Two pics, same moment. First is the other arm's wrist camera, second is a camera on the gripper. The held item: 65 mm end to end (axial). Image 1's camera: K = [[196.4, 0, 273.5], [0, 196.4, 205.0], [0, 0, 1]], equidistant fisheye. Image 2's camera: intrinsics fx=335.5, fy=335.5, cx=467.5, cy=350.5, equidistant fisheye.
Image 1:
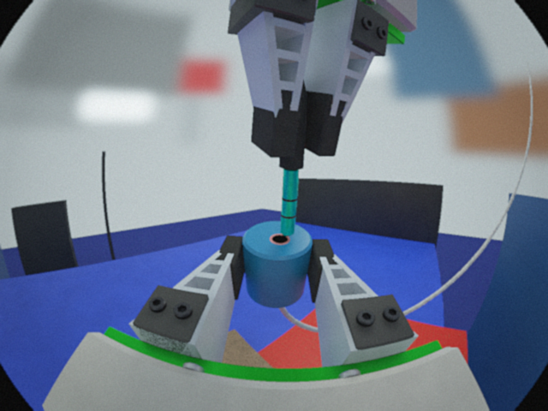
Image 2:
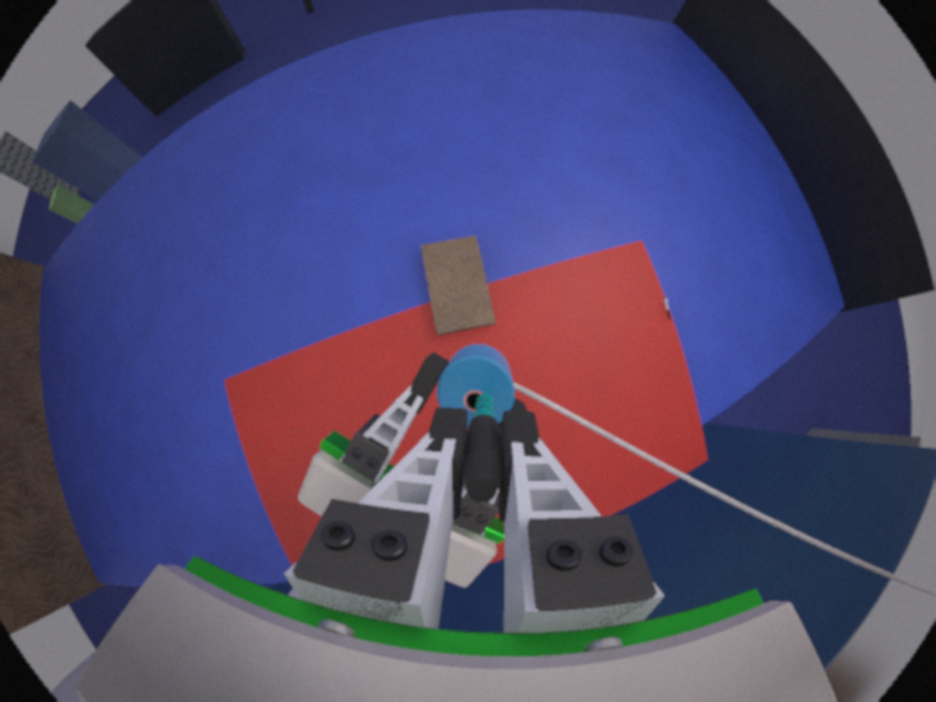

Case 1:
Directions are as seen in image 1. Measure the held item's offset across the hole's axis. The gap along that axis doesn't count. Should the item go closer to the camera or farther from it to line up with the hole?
Closer
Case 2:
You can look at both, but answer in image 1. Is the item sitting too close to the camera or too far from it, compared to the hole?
Too far
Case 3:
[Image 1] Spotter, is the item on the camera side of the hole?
No
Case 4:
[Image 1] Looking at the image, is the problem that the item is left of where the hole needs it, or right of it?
It's right of it.
